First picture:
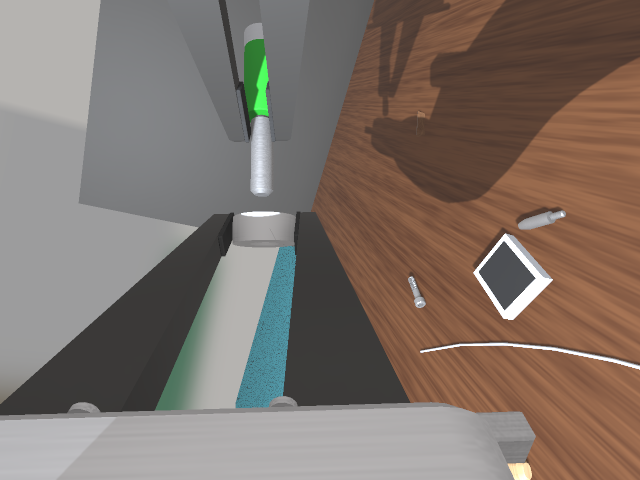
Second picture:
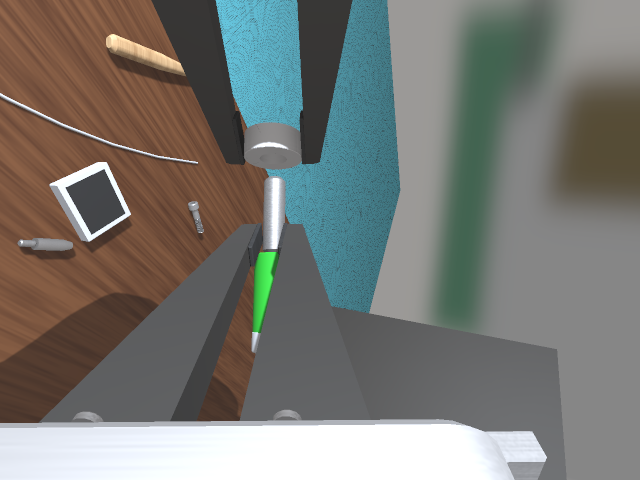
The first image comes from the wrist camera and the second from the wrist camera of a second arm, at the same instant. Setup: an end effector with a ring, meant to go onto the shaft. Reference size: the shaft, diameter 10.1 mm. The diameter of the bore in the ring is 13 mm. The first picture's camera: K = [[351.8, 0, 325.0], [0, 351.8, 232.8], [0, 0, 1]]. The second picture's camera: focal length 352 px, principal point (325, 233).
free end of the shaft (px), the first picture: (262, 194)
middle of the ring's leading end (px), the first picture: (265, 217)
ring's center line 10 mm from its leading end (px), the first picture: (265, 239)
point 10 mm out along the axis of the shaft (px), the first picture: (262, 216)
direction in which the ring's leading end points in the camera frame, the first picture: [-0.02, -0.99, 0.15]
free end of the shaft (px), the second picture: (275, 178)
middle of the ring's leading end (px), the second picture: (273, 159)
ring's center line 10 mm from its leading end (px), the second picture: (273, 139)
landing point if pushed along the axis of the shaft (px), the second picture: (272, 179)
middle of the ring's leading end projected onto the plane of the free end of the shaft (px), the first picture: (265, 195)
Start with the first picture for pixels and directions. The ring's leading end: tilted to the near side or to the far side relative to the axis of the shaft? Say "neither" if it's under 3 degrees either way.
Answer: neither
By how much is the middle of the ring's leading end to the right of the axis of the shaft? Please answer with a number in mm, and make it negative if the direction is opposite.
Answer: 1.4
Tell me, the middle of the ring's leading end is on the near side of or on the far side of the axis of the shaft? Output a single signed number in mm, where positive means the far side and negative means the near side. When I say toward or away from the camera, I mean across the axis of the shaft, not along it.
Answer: 1.2
